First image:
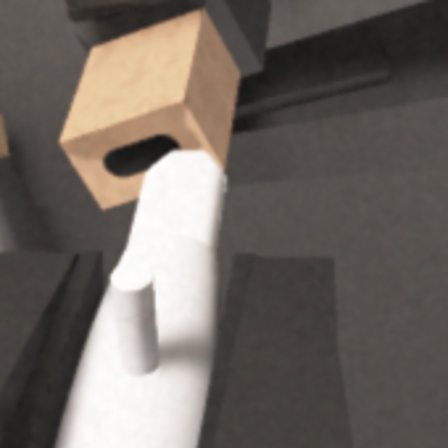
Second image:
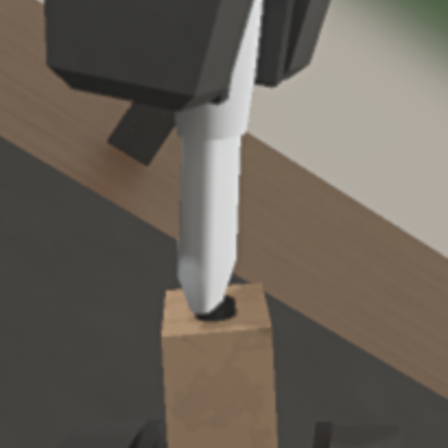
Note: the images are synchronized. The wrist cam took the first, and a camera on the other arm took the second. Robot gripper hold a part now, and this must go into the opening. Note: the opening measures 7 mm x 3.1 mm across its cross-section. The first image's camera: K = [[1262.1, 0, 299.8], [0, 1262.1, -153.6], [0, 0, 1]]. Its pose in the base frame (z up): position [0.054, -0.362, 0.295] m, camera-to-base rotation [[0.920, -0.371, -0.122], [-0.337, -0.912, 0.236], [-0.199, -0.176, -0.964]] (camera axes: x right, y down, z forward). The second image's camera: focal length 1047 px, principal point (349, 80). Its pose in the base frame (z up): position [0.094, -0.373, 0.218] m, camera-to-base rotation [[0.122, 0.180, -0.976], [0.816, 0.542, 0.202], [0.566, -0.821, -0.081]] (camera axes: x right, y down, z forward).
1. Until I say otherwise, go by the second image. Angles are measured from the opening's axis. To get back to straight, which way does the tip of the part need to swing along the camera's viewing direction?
Toward the camera
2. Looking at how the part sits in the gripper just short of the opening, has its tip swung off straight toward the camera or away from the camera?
Its tip has swung 4° away from the camera.
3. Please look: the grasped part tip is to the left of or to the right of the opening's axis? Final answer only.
Left
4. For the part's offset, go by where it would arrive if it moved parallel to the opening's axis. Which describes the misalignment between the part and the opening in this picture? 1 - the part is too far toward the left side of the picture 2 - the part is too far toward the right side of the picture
1
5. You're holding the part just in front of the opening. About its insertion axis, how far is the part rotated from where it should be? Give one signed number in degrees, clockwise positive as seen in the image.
+23°
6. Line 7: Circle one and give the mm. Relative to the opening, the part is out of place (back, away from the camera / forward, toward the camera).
Forward, toward the camera, 4 mm
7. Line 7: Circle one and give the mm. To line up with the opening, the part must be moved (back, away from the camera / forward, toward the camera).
Back, away from the camera, 4 mm
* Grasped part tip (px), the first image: (189, 159)
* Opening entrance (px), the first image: (141, 156)
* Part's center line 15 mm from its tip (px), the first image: (165, 282)
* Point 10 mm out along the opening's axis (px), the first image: (119, 242)
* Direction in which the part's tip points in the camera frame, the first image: [0.03, -0.34, 0.94]
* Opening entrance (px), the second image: (215, 307)
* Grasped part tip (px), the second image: (206, 304)
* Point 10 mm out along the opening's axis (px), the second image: (208, 177)
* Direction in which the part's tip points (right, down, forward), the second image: [-0.05, 0.99, 0.14]
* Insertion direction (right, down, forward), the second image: [0.04, 1.00, 0.08]
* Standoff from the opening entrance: 2 mm
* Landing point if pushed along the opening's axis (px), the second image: (207, 326)
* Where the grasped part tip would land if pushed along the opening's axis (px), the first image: (192, 146)
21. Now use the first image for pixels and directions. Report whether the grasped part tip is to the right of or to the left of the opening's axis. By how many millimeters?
4 mm right
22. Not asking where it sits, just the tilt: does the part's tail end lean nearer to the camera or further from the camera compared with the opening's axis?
Nearer
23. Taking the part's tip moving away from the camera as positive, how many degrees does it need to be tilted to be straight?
-6°
